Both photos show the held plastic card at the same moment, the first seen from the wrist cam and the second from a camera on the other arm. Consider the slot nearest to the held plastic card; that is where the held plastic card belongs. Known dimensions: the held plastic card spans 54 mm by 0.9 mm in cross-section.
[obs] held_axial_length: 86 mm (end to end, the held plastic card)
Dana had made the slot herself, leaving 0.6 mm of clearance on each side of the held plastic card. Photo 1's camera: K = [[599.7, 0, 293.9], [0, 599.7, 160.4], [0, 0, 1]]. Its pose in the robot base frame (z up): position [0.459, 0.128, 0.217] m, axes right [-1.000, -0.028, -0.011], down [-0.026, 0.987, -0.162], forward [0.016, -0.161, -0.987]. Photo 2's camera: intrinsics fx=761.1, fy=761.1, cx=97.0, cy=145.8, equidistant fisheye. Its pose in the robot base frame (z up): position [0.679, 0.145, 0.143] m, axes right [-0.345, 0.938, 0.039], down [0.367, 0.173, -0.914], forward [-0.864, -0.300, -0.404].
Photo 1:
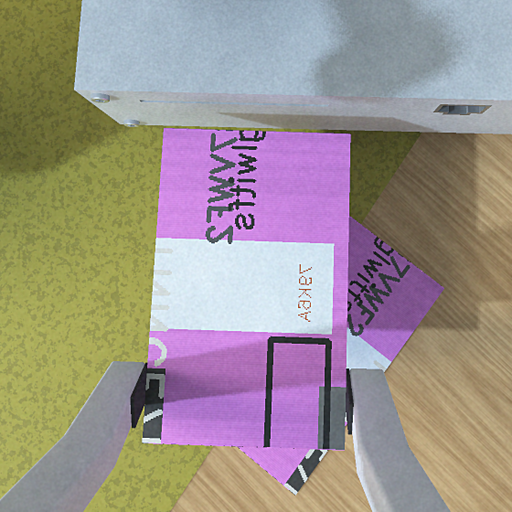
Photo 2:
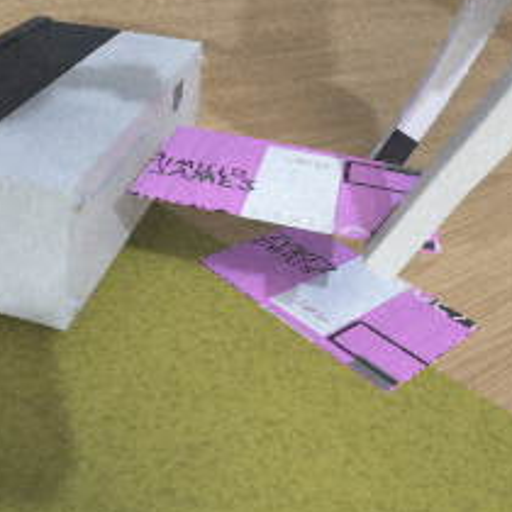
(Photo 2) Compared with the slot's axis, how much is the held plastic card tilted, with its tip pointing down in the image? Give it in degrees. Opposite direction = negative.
0

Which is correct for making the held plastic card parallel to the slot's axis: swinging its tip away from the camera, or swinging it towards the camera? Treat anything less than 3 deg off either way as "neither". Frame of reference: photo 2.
neither

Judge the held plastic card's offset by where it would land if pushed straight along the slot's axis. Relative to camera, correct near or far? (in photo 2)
Near

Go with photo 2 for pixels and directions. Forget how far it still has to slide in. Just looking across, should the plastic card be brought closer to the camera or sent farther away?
closer

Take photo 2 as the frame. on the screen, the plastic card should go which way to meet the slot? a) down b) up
a

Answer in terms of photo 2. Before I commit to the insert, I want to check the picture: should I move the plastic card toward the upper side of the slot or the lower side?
Move it toward the lower side in the picture.
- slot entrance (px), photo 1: (234, 103)
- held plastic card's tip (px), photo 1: (257, 131)
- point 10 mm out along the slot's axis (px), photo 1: (232, 136)
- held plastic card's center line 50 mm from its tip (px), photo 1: (249, 308)
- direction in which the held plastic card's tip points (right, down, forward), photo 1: [0.03, -0.99, 0.16]
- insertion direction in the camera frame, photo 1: [0.03, -0.99, 0.16]
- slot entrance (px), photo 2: (122, 162)
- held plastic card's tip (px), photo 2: (155, 155)
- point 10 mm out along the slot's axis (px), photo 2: (154, 168)
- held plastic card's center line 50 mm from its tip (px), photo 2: (317, 186)
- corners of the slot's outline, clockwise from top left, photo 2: (148, 127), (148, 133), (90, 204), (90, 197)
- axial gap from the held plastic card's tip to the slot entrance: 8.3 mm
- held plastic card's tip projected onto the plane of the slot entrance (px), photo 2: (129, 150)
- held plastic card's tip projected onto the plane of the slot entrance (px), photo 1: (258, 103)
